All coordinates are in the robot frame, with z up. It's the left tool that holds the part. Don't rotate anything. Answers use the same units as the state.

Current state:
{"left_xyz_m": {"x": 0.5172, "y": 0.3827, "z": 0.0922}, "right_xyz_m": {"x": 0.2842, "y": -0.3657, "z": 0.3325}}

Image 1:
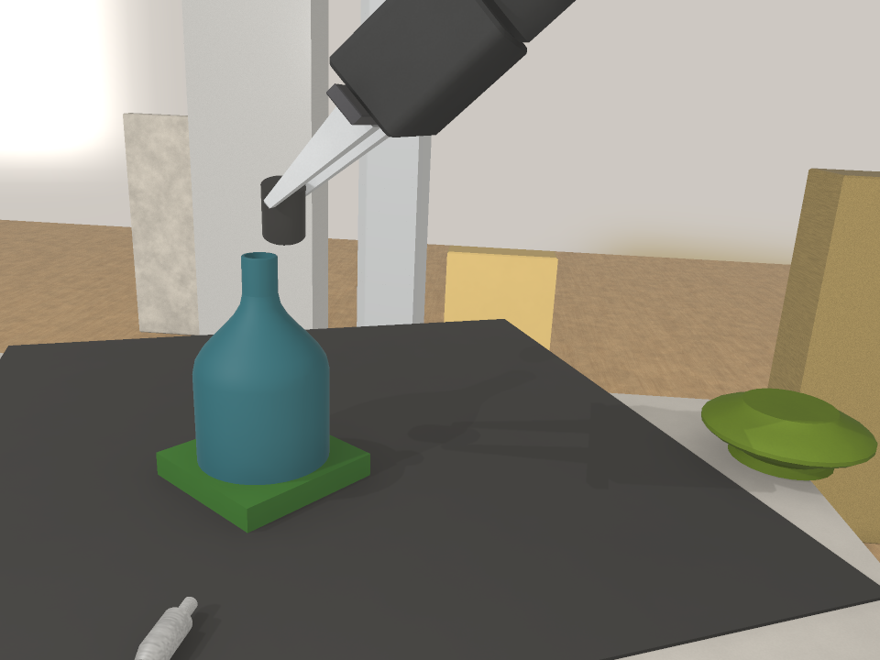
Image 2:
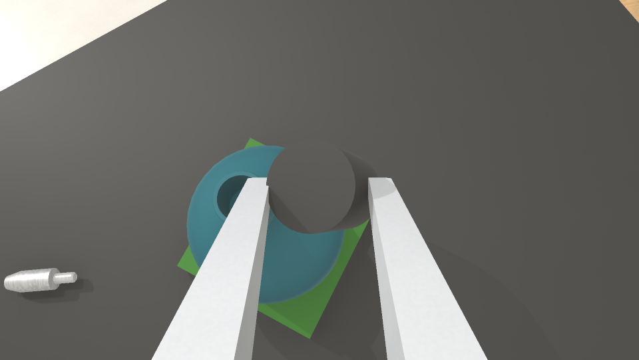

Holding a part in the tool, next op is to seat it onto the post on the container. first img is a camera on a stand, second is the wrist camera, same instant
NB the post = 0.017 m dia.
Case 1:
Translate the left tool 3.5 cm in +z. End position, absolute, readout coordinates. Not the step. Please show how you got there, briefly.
Now at {"x": 0.5172, "y": 0.3827, "z": 0.0922}
Move by {"x": 0.0000, "y": 0.0000, "z": 0.0350}
x: 0.5172 + 0.0000 = 0.5172
y: 0.3827 + 0.0000 = 0.3827
z: 0.0922 + 0.0350 = 0.1272
So: {"x": 0.5172, "y": 0.3827, "z": 0.1272}
